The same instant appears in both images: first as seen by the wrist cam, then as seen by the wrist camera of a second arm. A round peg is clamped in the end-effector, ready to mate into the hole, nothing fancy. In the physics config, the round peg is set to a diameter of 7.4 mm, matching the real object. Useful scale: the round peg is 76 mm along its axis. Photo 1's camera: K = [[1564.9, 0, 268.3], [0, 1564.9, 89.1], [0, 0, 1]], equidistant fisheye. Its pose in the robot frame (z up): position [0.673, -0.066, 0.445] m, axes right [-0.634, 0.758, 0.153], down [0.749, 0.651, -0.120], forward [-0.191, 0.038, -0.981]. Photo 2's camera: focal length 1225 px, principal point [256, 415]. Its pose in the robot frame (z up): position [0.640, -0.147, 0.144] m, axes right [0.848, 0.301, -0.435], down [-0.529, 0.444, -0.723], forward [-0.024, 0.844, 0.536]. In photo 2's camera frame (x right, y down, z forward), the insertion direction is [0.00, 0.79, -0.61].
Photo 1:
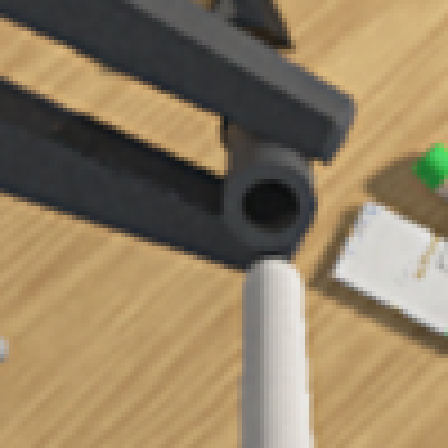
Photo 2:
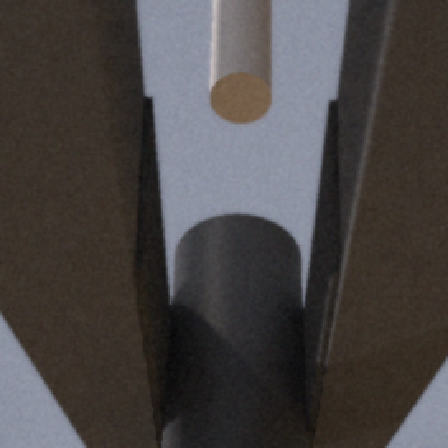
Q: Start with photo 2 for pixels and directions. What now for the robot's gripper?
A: It's lined up and straight, so push it straight in.
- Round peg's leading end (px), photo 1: [272, 286]
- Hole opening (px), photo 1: [270, 206]
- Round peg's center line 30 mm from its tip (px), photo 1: [274, 403]
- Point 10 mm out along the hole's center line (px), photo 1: [270, 234]
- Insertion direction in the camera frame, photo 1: [-0.01, -0.30, 0.95]
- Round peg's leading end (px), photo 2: [240, 98]
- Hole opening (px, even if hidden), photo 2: [238, 260]
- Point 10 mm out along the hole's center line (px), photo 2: [239, 196]
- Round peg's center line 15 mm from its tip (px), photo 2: [242, 23]
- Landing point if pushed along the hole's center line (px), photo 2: [238, 260]
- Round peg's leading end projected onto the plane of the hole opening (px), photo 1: [270, 206]
